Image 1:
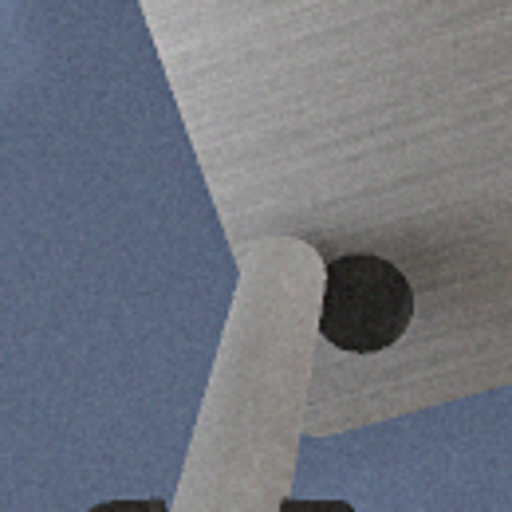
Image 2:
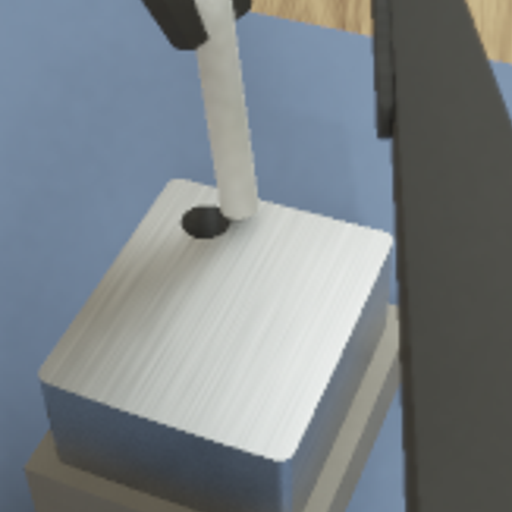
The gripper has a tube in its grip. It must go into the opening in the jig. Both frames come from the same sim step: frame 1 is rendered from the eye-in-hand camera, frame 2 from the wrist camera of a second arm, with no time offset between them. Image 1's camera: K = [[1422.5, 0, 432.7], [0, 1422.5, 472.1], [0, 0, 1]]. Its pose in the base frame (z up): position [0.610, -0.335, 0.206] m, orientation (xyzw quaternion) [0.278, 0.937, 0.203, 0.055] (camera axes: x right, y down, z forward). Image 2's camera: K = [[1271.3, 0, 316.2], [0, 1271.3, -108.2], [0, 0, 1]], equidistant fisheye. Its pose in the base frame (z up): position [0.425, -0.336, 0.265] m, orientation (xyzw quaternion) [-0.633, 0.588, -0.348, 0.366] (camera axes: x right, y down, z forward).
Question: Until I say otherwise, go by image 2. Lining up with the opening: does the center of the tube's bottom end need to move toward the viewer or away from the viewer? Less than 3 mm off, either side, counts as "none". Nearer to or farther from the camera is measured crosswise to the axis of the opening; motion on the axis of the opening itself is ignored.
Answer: toward

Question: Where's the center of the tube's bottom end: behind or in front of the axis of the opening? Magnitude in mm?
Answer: behind, 3.9 mm

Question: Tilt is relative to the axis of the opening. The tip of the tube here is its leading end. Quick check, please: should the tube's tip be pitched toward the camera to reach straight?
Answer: No

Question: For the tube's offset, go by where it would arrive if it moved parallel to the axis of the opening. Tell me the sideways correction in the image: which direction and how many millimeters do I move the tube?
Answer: Left, 8.5 mm

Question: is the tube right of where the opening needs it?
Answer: yes

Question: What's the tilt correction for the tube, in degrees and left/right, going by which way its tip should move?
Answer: 5° left

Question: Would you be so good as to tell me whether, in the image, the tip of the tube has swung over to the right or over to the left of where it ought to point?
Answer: It has swung 5° over to the right.

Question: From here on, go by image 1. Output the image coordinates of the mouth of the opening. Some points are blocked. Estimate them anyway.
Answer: (361, 304)

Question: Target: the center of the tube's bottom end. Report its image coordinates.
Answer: (284, 274)

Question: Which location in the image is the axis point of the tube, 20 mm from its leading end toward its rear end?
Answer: (265, 355)

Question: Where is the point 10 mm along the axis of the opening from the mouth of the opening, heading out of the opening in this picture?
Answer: (358, 332)

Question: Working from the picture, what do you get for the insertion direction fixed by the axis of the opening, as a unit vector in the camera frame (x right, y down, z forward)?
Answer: [-0.01, -0.41, 0.91]

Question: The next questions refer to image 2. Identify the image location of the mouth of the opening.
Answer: (205, 221)

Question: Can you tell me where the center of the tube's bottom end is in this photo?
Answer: (240, 207)

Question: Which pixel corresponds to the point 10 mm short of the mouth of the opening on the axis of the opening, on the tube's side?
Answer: (203, 191)

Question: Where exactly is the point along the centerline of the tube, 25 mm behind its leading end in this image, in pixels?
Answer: (227, 123)

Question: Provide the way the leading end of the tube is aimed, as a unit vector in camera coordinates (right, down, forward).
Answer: [0.08, 0.91, 0.41]

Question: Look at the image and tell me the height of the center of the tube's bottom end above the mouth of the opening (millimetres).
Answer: 0.7 mm

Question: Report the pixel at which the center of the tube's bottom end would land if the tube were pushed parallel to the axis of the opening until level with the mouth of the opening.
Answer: (240, 209)

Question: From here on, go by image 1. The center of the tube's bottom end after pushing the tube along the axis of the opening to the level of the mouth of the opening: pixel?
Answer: (284, 272)
